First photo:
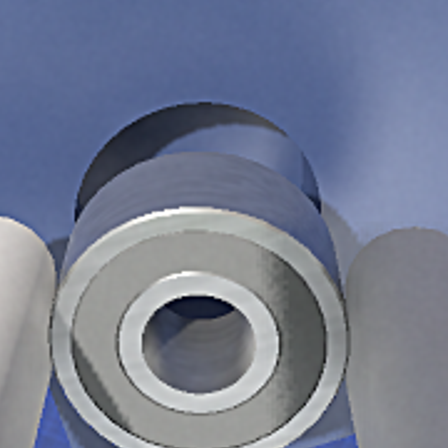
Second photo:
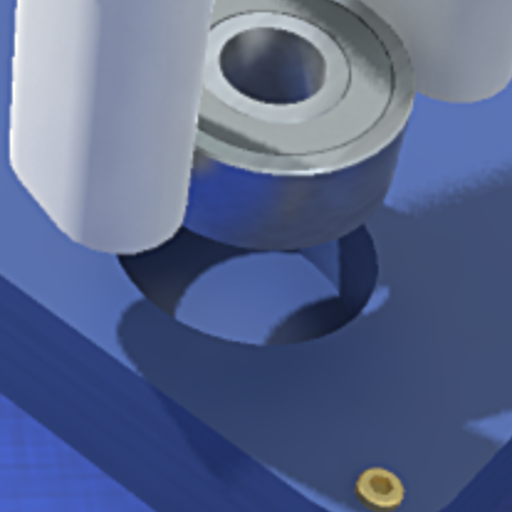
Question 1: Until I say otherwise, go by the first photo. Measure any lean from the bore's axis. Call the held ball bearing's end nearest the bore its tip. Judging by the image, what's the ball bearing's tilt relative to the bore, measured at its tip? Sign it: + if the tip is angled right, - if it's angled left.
7°
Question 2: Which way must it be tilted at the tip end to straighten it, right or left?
left
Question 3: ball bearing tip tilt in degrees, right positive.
7
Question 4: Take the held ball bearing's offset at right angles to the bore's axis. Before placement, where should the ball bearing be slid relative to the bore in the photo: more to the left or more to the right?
It should be slid more to the right.
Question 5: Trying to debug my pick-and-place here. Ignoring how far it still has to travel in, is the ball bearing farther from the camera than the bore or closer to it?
Closer
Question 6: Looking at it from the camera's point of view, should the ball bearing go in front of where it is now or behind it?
behind
